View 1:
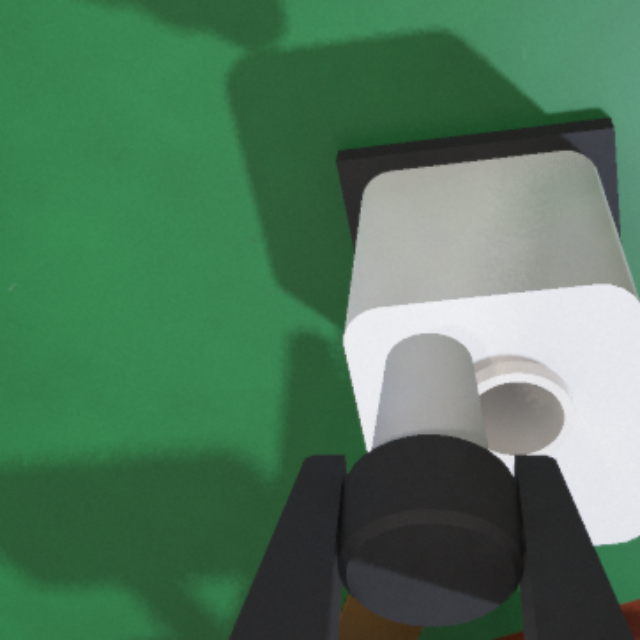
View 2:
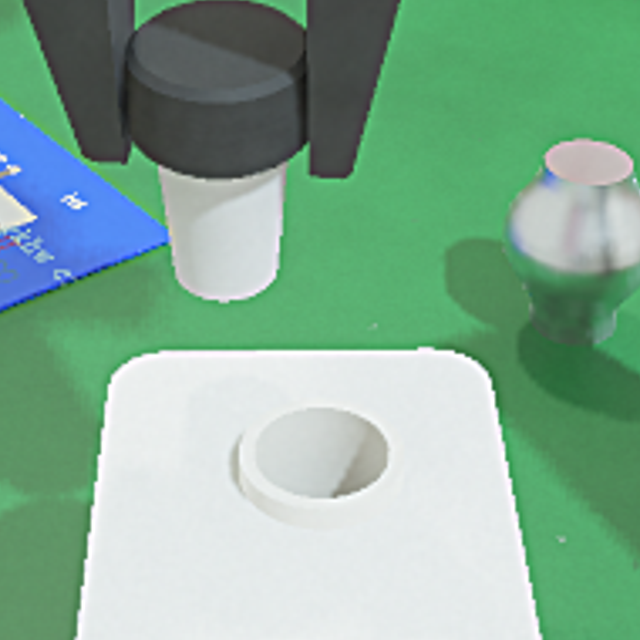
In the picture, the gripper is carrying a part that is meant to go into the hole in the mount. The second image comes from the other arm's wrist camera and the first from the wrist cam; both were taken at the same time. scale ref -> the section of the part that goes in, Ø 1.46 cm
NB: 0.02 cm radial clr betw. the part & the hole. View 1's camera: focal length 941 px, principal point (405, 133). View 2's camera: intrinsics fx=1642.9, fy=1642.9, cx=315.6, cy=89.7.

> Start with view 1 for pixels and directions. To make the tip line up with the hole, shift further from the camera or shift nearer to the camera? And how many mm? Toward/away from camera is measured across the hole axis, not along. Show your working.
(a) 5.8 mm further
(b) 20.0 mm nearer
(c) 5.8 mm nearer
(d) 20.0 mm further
View 1: tip at (429, 365), hole at (516, 419)
View 2: tip at (226, 267), hole at (321, 451)
Let g be the gap along the axis, d the offset away from view 1's camera, and s the offset to the right in view 1
s ≈ -12.2 mm
In view 1 it looks -8.0 mm out along the axis: 0.69 g + 0.73 d + 0.04 s = -8.0
In view 2 it looks 21.1 mm out along the axis: 0.76 g - 0.65 d - 0.02 s = 21.1
Solving: g = 10.3 mm, d = -20.0 mm
Answer: d
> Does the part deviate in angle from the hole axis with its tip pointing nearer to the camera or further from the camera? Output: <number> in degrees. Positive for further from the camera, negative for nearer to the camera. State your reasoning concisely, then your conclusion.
If it were straight, the part would be seen about 40° from end-on
It's seen about 45° from end-on
Its tail end leans 45 - 40 = 5° further from the camera, so its tip points nearer to the camera
Answer: -5
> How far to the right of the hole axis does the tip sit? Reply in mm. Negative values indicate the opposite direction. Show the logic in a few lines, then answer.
Tip at (429, 365), hole at (516, 419)
Gap along the axis ≈ 10.3 mm
Pushed straight in, it lands at (429, 319)
Its miss has a component of 80.6 px to the left
Scale that way ≈ 6.62 px/mm
Offset = 80.6 / 6.62 = 12.2 mm
Answer: -12.2
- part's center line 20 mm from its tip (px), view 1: (430, 489)
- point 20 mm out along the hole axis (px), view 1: (527, 524)
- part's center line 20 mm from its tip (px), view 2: (222, 128)
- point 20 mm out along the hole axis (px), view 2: (323, 303)
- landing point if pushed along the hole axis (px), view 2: (227, 337)
